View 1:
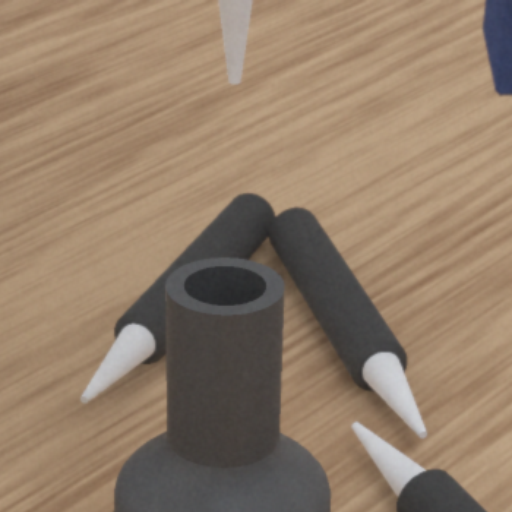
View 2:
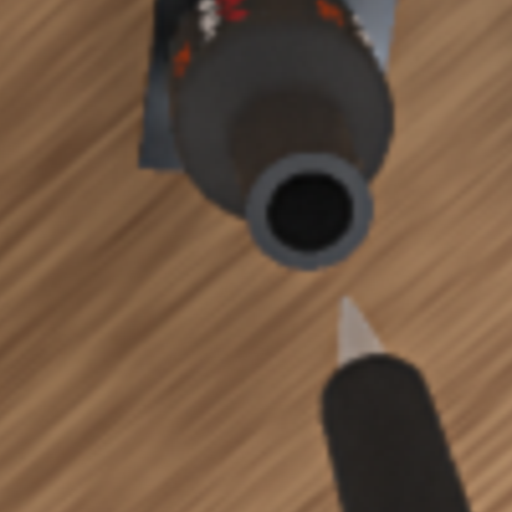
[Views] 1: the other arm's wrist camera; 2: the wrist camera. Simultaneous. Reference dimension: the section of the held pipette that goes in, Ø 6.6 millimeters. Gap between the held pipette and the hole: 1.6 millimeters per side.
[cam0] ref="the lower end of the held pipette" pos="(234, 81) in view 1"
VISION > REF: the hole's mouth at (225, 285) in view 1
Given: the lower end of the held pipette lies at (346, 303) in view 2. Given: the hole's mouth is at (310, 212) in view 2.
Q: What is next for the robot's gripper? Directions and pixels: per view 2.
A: It's lined up and straight, so push it straight in.
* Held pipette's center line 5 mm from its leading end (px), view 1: (235, 38)
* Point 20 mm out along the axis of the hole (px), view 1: (227, 129)
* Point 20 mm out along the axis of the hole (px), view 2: (331, 285)
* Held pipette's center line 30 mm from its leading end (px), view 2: (388, 450)
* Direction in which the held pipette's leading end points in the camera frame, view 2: [-0.17, -0.37, 0.91]
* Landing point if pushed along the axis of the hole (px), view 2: (317, 208)
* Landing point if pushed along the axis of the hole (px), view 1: (231, 283)
